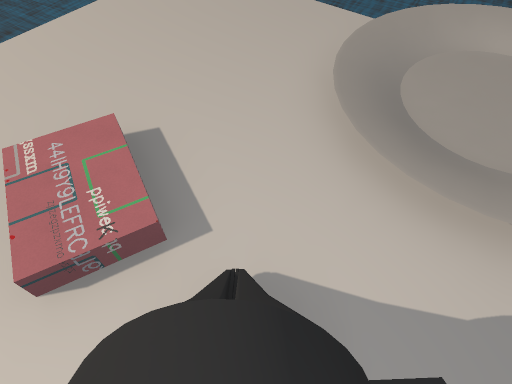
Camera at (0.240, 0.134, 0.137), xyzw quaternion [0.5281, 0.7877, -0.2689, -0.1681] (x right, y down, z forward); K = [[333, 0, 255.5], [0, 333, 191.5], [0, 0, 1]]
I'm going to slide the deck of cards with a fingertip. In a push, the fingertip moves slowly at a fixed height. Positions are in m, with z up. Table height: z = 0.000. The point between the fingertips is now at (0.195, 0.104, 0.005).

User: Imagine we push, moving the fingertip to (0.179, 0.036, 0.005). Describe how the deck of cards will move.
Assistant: It slides, and turns counterclockwise by about 5° (seen from above).

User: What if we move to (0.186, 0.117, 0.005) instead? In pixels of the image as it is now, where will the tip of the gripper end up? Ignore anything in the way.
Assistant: (273, 275)

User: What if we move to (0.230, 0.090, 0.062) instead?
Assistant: (98, 301)

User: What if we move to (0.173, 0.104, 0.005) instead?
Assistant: (256, 239)
